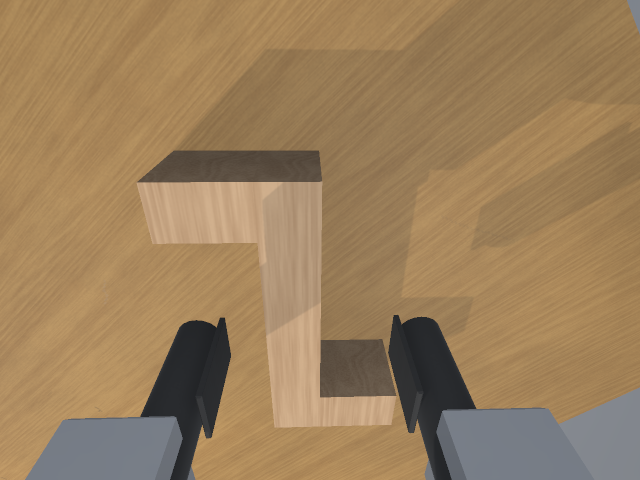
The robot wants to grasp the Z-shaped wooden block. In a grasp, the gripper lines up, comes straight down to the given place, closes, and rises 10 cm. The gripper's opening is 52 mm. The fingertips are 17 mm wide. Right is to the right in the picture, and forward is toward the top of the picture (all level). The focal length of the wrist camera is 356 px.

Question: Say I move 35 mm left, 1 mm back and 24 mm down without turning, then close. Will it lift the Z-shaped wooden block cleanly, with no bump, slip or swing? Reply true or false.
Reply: false

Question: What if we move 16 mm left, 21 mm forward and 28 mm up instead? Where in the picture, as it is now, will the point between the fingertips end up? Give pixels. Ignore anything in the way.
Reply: (236, 360)

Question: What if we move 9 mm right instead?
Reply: (337, 334)

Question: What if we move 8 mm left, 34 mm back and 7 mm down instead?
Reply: (289, 388)

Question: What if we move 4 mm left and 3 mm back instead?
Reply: (297, 341)

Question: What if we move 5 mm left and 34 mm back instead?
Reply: (297, 403)
